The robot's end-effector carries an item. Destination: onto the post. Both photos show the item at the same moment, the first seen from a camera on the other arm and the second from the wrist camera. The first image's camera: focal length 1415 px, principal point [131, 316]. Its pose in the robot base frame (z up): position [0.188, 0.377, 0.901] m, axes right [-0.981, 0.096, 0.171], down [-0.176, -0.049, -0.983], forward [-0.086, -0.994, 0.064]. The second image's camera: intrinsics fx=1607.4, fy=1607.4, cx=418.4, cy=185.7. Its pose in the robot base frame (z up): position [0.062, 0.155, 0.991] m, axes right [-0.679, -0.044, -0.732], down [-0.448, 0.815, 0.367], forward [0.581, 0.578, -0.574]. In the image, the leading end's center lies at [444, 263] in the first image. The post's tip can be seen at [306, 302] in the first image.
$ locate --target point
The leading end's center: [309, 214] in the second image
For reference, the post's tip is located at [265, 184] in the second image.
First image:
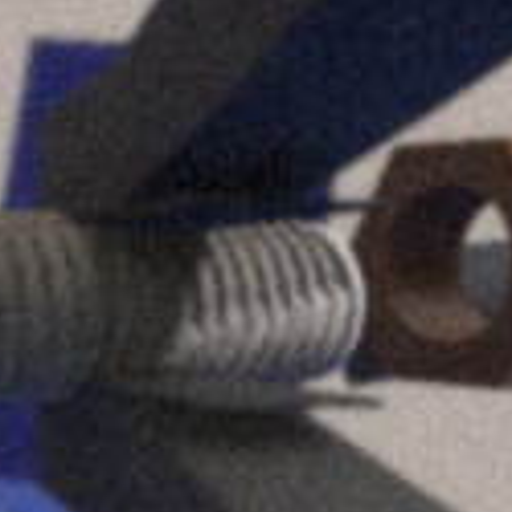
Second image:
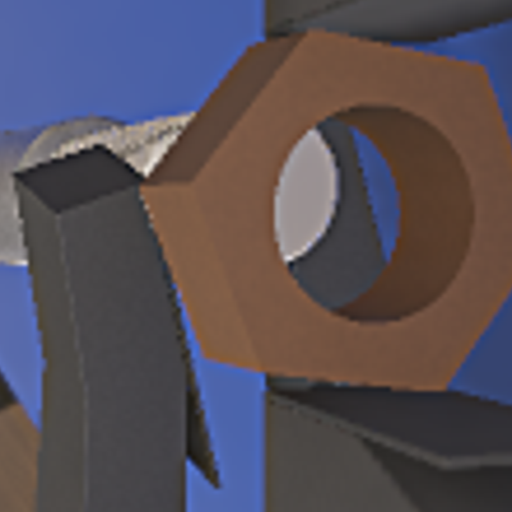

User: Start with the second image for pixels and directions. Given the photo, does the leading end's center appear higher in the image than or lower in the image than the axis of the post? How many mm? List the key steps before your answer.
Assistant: Leading end at [309, 214], post at [265, 184]
Gap along the axis ≈ 19.0 mm
Pushed straight on, it lands at [232, 214]
Its miss has a component of 28.7 px down in the image
Scale that way ≈ 10.63 px/mm
Offset = 28.7 / 10.63 = 2.7 mm
Final answer: lower, 2.7 mm
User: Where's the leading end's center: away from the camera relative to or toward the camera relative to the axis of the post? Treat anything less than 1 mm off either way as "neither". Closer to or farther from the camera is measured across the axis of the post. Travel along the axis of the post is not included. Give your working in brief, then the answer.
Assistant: The second image: leading end at [309, 214], post at [265, 184]
The first image: leading end at [444, 263], post at [306, 302]
Let g be the gap along the axis, d the offset away from the second image's camera, and s the offset downward in the second image
s ≈ 2.7 mm
In the second image it looks 3.5 mm out along the axis: 0.35 g + 0.94 d - 0.02 s = 3.5
In the first image it looks 14.3 mm out along the axis: 0.69 g + 0.22 d + 0.69 s = 14.3
Solving: g = 19.1 mm, d = -3.3 mm
Final answer: toward
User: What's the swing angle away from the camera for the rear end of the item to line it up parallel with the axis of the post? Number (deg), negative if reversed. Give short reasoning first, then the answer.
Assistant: If it were straight, the item would be seen about 22° from end-on
It's seen about 22° from end-on
Its rear end leans 22 - 22 = 0°
Final answer: 0
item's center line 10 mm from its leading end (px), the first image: [503, 263]
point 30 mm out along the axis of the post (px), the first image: [497, 300]
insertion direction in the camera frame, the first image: [-0.78, 0.01, -0.63]
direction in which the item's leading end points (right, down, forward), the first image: [-0.78, 0.01, -0.63]
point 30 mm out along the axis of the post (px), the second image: [401, 177]
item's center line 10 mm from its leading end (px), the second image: [358, 213]
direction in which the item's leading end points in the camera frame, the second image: [-0.44, 0.02, 0.90]
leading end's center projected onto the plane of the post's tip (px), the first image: [318, 261]
